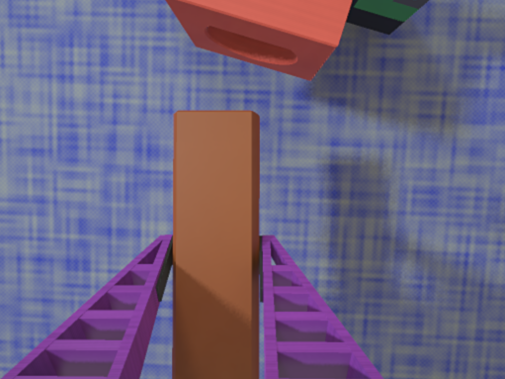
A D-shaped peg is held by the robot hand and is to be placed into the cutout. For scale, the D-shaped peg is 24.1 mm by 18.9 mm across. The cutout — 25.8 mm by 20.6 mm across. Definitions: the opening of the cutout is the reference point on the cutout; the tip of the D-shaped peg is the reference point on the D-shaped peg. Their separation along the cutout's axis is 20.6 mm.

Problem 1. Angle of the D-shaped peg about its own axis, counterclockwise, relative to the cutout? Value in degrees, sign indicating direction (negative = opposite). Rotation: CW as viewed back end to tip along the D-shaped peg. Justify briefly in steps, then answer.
Across its tip, its midline runs from [176, 115] to [257, 115]
Matched to the cutout, that would run from [176, 115] to [257, 115]
So it's rolled about 0°
So: 0
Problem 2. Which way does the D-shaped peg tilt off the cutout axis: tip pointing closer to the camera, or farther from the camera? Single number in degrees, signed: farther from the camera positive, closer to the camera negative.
8
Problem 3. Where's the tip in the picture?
[217, 115]
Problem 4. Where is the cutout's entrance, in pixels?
[251, 46]
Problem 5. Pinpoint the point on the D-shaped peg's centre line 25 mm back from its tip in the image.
[216, 203]
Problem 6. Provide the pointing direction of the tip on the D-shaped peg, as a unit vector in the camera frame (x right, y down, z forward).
[0.00, -1.00, 0.02]
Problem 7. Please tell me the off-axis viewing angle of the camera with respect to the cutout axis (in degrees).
76
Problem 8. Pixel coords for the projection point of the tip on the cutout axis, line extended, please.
[230, 118]
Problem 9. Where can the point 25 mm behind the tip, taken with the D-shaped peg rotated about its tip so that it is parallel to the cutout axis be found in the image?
[192, 199]
